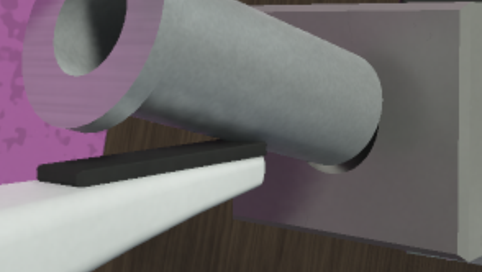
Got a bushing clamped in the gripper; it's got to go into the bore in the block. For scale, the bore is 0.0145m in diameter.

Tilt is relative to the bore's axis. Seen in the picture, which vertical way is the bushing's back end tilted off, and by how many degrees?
Up, 16°
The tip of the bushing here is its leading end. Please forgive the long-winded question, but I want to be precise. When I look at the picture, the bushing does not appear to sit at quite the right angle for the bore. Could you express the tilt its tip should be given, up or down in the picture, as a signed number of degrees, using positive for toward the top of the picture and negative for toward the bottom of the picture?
+16°
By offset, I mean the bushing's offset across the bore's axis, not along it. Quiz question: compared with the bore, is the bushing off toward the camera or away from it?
Toward it
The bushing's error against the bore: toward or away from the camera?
Toward
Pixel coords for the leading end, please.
[334, 108]
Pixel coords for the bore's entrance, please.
[330, 114]
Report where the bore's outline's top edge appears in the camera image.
[323, 56]
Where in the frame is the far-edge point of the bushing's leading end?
[290, 113]
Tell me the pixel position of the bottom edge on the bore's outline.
[337, 173]
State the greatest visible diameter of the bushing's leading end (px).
115 px
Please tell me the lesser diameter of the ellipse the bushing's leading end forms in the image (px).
88 px
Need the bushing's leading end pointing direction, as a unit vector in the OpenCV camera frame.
[0.55, 0.27, 0.79]
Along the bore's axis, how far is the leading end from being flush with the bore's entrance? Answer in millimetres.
5 mm
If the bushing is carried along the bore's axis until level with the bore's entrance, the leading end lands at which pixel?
[359, 105]
